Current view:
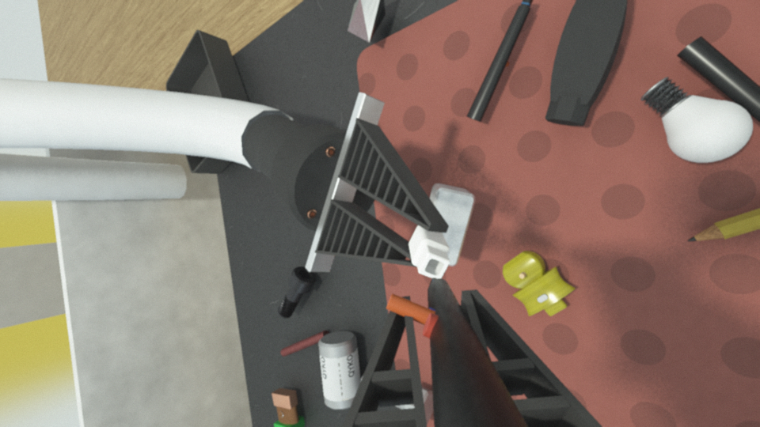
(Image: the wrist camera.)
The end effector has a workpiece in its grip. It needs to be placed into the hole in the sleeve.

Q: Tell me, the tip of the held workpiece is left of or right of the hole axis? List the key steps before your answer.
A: Tip at [437, 286], hole at [434, 267]
Gap along the axis ≈ 11.4 mm
Pushed straight in, it lands at [431, 268]
Its miss has a component of 2.9 px left
Scale that way ≈ 3.03 px/mm
Offset = 2.9 / 3.03 = 1.0 mm
=> Left
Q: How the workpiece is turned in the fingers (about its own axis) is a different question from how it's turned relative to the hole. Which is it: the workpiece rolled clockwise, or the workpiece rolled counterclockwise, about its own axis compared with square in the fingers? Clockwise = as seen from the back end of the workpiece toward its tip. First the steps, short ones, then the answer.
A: Across its tip, its midline runs from [429, 283] to [444, 289]
Square in the fingers, that would run from [429, 287] to [445, 286]
So it's rolled about 28° clockwise
=> Clockwise
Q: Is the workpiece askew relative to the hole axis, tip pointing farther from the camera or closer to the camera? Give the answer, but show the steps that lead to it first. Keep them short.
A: If it were straight, the workpiece would be seen about 33° from end-on
It's seen about 13° from end-on
Its back end leans 33 - 13 = 20° closer to the camera, so its tip points farther from the camera
=> Farther
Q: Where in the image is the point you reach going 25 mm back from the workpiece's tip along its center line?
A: [444, 311]
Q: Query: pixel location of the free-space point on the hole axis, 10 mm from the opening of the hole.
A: [439, 283]
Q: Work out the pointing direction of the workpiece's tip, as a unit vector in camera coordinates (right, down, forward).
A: [0.11, 0.00, 0.99]
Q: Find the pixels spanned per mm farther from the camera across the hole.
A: 2.7
